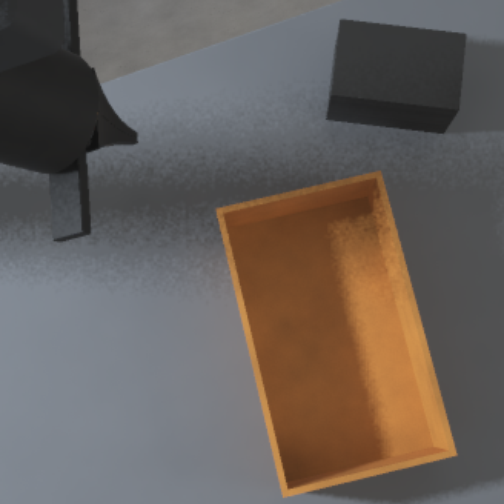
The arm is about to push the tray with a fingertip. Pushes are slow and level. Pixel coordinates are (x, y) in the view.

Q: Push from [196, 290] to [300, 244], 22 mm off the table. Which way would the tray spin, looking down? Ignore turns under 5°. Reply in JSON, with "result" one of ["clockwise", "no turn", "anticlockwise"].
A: {"result": "clockwise"}
